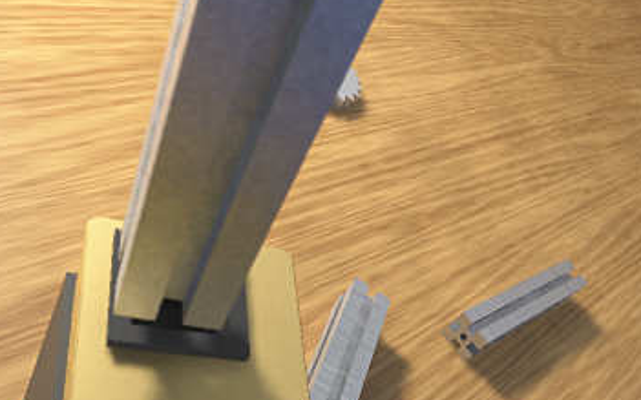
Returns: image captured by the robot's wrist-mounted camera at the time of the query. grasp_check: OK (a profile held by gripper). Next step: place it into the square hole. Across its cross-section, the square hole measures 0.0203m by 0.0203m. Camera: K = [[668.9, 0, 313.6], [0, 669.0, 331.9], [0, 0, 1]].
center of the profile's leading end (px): (170, 280)
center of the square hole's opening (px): (181, 290)
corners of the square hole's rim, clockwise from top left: (134, 245), (226, 261), (230, 336), (130, 324)
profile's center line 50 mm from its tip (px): (247, 64)
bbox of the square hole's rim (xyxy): [130, 245, 230, 336]
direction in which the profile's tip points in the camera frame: [-0.38, 0.54, 0.75]
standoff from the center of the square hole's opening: 8.3 mm
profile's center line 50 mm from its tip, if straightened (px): (246, 63)
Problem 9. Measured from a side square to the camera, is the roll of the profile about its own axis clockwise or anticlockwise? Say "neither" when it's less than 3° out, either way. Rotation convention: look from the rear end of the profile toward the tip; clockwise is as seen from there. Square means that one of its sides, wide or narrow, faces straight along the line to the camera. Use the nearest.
anticlockwise
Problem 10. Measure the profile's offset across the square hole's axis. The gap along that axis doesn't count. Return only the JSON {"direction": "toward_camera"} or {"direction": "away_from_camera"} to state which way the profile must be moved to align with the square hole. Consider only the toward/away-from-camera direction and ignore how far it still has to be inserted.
{"direction": "away_from_camera"}
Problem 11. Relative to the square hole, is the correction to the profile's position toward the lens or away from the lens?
Away from the lens
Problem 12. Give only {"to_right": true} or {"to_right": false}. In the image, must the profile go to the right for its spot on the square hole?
{"to_right": true}
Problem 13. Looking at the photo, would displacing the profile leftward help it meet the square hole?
No
